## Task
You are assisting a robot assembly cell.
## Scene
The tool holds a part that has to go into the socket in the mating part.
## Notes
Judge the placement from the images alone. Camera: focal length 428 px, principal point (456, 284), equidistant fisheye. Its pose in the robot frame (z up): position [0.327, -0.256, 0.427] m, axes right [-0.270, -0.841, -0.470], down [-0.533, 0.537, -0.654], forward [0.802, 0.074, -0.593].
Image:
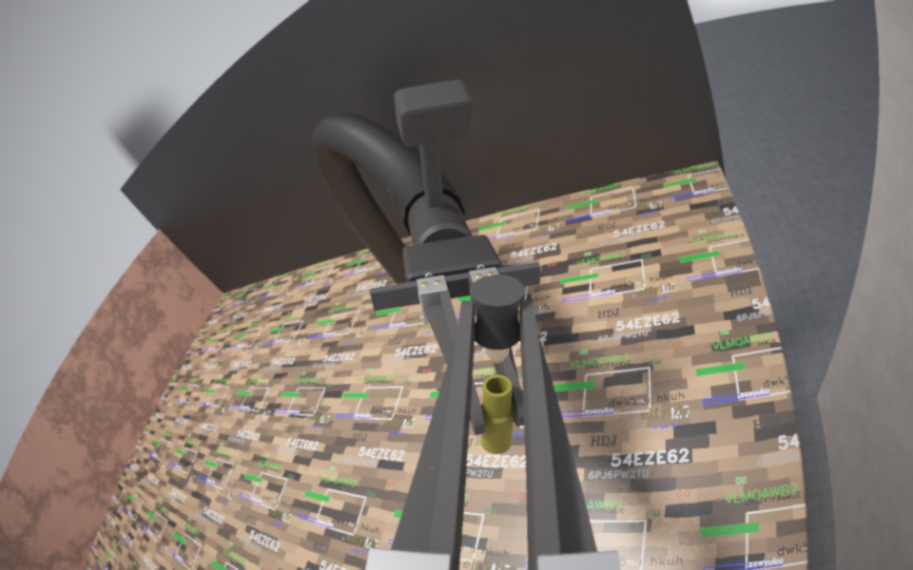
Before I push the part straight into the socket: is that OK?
Yes. It's lined up and straight, so push it straight in.
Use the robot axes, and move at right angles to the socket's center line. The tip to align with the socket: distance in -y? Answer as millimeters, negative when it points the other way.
-0.1
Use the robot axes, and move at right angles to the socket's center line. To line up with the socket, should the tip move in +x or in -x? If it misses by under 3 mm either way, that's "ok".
ok
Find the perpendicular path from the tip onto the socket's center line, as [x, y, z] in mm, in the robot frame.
[-0.1, 0.1, 0.0]
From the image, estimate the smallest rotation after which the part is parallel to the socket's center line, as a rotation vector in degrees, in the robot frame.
[0, 0, 0]
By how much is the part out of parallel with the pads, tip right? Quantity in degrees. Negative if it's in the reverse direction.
0
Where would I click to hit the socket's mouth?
(497, 385)
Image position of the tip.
(497, 359)
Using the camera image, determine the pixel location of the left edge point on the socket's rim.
(485, 385)
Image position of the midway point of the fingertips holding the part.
(497, 310)
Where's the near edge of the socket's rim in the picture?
(497, 393)
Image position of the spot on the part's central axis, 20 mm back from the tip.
(497, 321)
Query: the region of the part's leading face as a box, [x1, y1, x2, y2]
[491, 355, 503, 363]
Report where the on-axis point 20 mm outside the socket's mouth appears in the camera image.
(497, 351)
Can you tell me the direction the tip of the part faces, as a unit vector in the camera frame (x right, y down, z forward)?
[0.06, 0.82, 0.57]
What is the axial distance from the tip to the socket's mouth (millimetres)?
15.8
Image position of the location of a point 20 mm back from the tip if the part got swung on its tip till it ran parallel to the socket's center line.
(497, 321)
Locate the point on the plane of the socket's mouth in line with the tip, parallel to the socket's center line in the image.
(497, 385)
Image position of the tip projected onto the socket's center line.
(497, 359)
